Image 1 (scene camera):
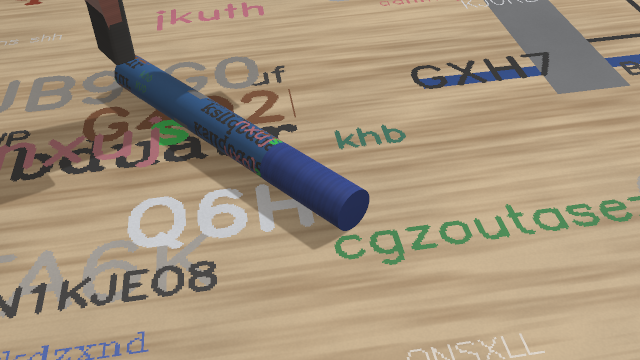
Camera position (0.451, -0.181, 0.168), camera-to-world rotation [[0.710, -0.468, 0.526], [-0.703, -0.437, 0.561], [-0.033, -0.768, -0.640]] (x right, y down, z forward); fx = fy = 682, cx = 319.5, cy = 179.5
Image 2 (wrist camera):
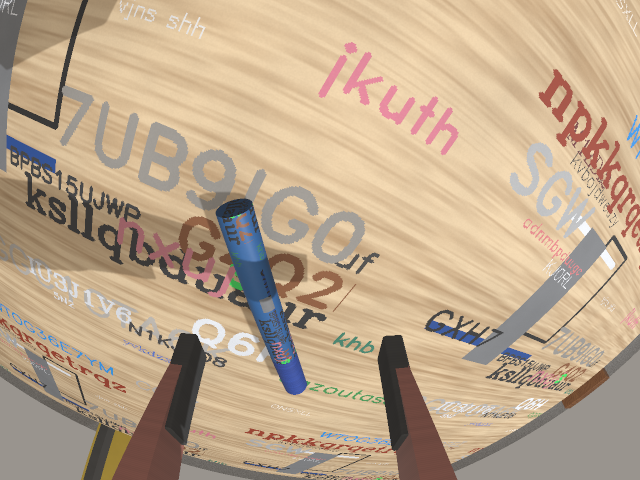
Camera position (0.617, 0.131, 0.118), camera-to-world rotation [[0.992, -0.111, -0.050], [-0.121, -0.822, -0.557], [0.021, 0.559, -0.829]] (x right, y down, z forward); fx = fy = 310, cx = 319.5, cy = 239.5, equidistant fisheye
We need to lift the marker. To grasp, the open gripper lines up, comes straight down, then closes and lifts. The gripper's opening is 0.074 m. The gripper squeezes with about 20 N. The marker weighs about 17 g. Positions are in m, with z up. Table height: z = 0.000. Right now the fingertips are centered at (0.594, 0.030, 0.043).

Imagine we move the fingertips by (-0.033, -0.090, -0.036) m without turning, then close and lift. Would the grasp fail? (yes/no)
no

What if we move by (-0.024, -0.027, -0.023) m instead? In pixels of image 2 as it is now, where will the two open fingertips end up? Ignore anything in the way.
(191, 343) and (325, 347)

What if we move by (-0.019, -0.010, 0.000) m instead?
(176, 359) and (336, 366)
